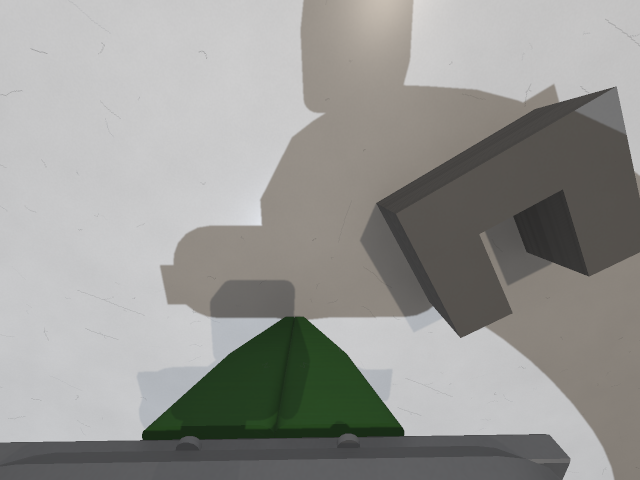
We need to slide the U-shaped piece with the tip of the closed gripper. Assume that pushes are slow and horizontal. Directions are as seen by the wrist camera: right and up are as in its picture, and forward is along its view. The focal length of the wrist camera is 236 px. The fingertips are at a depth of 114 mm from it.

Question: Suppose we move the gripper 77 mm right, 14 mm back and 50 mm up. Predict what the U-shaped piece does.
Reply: It slides along with almost no turn.

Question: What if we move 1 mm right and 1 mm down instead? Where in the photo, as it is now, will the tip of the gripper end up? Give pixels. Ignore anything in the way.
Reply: (297, 325)

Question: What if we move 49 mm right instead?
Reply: (397, 324)

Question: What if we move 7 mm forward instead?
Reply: (295, 319)

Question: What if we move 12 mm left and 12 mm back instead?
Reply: (264, 334)
